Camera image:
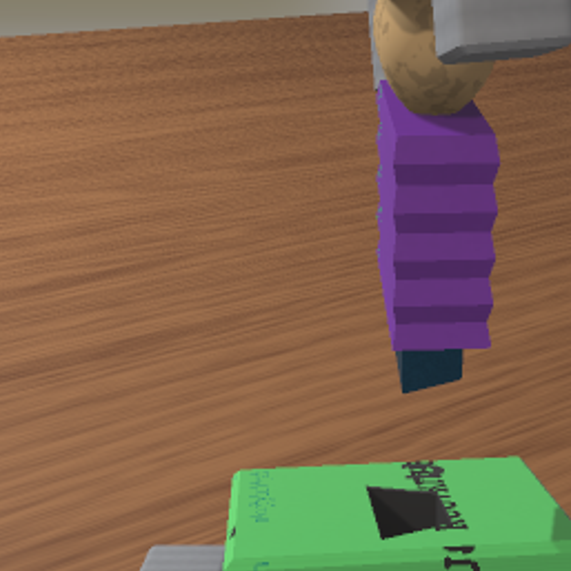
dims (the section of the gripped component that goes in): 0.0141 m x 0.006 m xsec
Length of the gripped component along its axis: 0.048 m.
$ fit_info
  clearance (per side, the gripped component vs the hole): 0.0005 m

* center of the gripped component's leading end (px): (426, 362)
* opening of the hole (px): (409, 508)
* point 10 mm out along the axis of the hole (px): (407, 414)
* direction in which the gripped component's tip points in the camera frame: [0.00, 0.91, 0.42]
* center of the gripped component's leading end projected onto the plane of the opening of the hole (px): (427, 508)
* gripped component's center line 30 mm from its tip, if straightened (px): (423, 51)

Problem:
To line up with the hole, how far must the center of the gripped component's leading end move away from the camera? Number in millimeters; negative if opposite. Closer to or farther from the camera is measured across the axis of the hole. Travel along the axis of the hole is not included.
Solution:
0

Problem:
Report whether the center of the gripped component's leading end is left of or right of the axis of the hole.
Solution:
right

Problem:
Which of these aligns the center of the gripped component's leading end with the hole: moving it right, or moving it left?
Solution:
left

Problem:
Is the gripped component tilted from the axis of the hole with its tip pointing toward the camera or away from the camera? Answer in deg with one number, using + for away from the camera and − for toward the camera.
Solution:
14

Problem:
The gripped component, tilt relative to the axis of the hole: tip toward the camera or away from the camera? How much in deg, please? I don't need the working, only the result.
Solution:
away, 14°

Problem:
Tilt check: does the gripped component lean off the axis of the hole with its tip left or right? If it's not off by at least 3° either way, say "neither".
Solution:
neither

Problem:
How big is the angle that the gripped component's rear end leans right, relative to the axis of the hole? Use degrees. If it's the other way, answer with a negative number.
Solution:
1

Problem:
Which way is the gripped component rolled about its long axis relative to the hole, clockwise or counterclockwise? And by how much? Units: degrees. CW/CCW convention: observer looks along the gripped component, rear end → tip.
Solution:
clockwise, 3°
